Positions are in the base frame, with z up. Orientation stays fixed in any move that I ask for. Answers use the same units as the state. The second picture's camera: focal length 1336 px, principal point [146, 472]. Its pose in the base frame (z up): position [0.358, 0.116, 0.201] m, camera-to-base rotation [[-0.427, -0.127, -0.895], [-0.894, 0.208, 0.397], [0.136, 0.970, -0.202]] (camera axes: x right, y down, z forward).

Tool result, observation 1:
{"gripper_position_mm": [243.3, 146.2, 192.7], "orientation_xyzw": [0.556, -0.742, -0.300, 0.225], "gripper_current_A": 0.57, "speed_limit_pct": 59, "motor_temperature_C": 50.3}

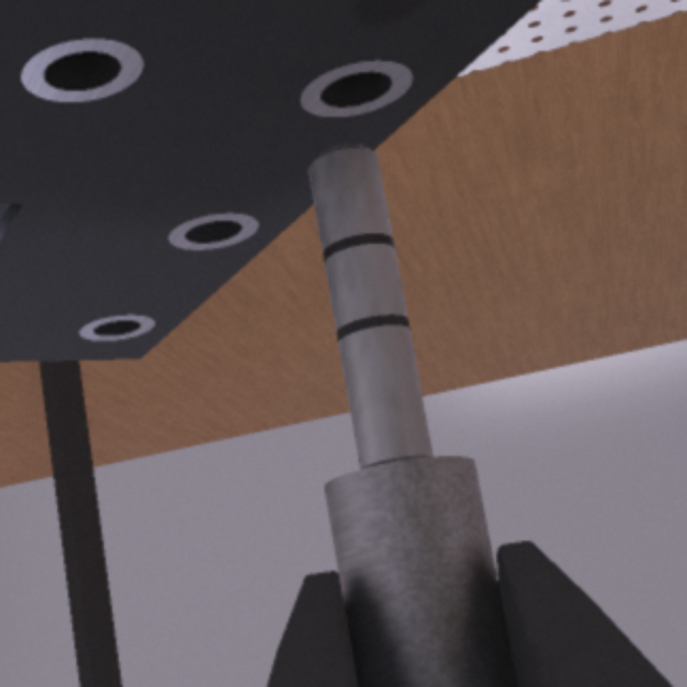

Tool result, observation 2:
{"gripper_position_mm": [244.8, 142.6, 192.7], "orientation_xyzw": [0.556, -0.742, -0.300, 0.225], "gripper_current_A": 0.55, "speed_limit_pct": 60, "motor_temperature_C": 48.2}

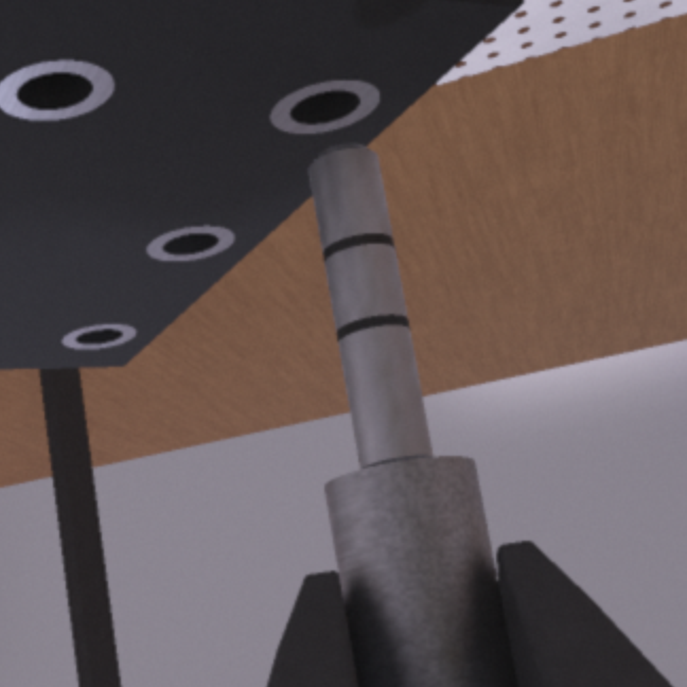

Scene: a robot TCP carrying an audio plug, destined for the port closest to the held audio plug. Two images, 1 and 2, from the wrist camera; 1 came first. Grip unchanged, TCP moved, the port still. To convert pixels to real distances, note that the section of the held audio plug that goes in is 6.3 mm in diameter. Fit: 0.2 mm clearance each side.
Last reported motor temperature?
48.2 C
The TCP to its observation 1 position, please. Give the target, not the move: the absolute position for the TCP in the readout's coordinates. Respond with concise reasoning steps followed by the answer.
Now at [244.8, 142.6, 192.7]
Move by [-1.5, 3.6, 0.0]
x: 244.8 - 1.5 = 243.3
y: 142.6 + 3.6 = 146.2
z: 192.7 + 0.0 = 192.7
Final answer: [243.3, 146.2, 192.7]
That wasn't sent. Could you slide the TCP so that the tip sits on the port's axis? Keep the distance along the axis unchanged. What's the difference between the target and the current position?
[-3.4, 1.6, 0.0]
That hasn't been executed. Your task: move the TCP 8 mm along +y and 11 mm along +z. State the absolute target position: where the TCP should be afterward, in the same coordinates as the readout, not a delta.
[244.8, 150.6, 203.7]
